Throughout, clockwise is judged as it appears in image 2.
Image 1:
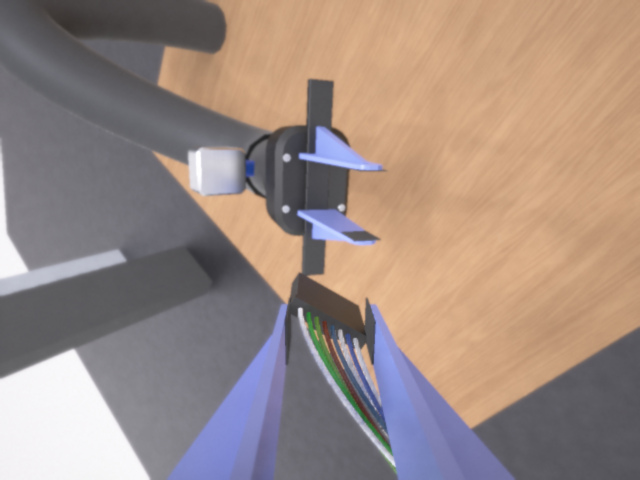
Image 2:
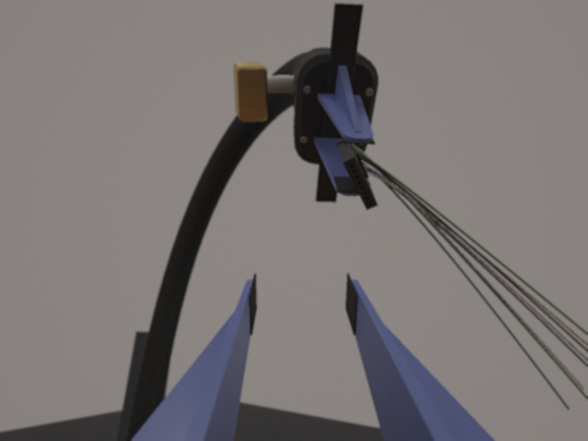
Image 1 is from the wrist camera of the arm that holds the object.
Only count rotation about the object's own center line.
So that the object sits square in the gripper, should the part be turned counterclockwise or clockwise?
clockwise
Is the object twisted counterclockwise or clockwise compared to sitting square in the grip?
counterclockwise
